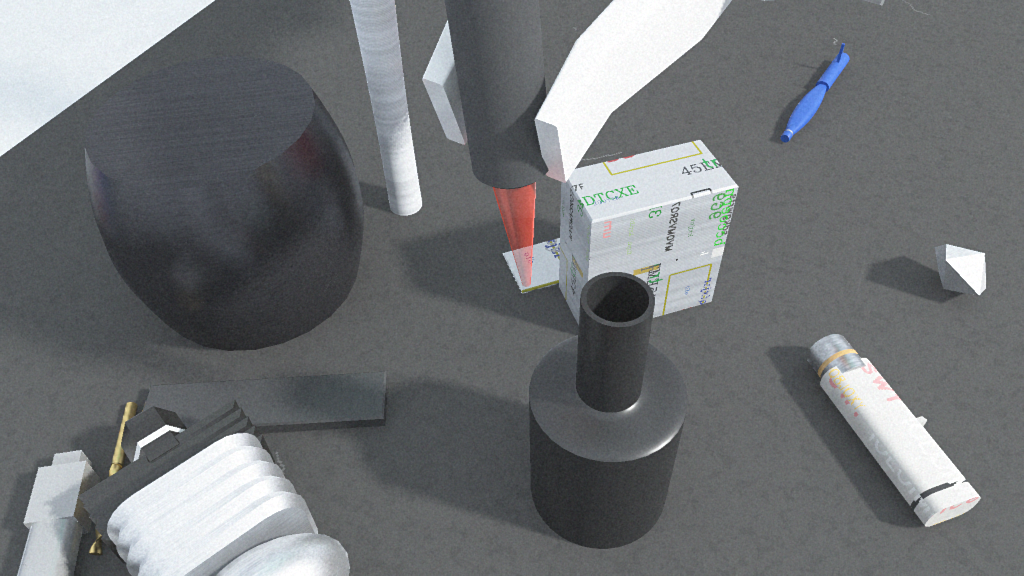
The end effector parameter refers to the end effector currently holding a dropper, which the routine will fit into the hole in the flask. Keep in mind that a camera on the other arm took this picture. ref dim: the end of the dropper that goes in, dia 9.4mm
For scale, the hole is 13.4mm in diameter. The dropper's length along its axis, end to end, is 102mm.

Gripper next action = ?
Tilt the dropper's upper end 5° right and 3° toward the camera, pivoting on its tip. Shift the dropper 19.7 mm right and 1.9 mm toward the camera. Then slide it straight in.

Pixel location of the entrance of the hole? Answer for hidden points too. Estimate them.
(617, 298)

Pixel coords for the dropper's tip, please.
(526, 283)

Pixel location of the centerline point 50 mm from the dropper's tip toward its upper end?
(501, 76)

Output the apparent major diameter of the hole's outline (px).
63 px

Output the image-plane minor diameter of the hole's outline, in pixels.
46 px

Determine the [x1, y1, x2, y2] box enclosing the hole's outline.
[586, 275, 648, 322]

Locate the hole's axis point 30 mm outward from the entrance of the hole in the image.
(628, 191)

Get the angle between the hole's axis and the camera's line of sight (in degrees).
42°

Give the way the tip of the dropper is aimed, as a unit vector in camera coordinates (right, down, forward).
[0.10, 0.71, 0.69]

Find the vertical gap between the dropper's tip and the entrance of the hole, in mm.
1.4 mm

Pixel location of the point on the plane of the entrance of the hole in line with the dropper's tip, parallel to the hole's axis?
(526, 288)

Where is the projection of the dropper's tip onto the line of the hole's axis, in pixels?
(618, 294)
